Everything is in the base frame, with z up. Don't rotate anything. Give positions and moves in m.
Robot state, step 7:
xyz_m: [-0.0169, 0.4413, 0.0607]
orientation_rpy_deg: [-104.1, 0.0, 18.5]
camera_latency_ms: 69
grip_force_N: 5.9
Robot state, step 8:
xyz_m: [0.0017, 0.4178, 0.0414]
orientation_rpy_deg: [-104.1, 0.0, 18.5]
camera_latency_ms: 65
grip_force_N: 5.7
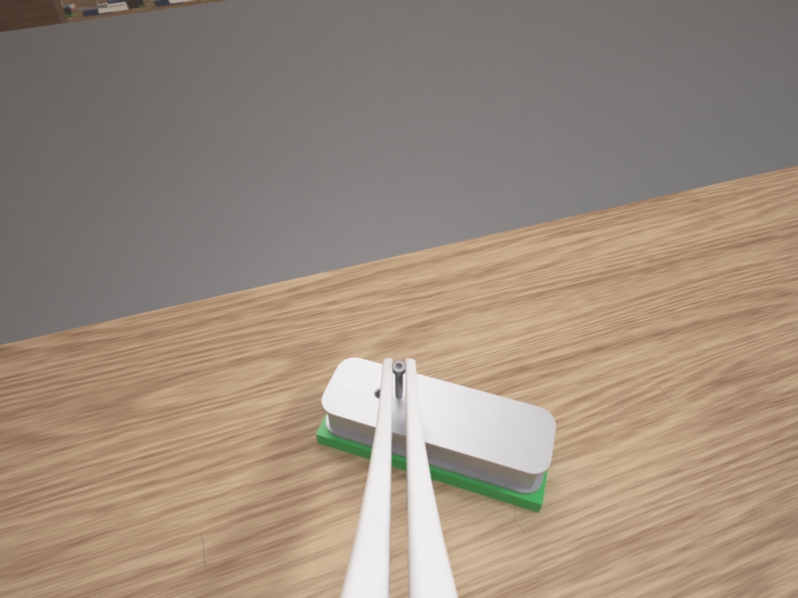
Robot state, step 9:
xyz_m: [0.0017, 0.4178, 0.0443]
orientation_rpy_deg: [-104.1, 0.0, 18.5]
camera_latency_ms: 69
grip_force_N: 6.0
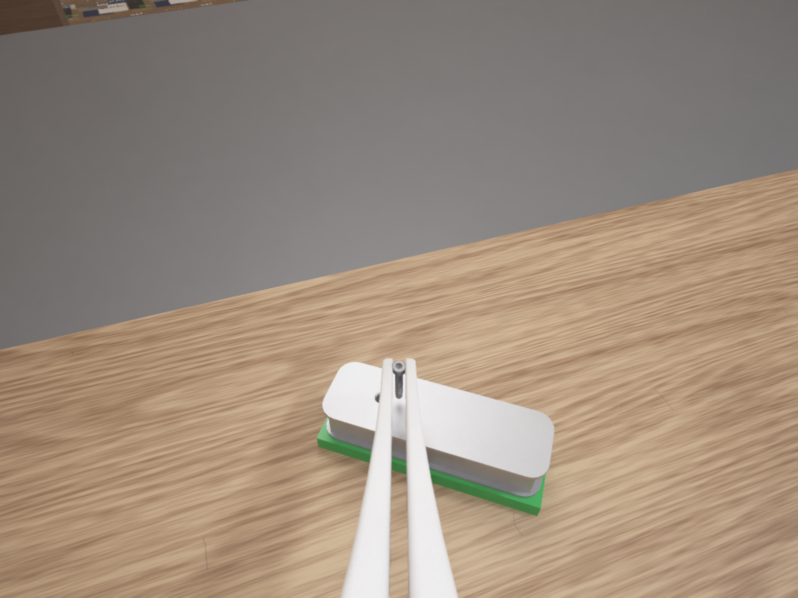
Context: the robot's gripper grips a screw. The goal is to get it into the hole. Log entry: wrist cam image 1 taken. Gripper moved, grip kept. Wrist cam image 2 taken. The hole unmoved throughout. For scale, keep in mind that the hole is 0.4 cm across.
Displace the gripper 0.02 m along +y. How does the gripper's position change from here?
[0.0000, 0.0200, 0.0000]
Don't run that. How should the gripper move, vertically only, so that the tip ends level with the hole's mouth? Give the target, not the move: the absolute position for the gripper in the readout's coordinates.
[0.0017, 0.4178, 0.0410]
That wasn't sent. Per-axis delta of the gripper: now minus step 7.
[0.0186, -0.0235, -0.0164]
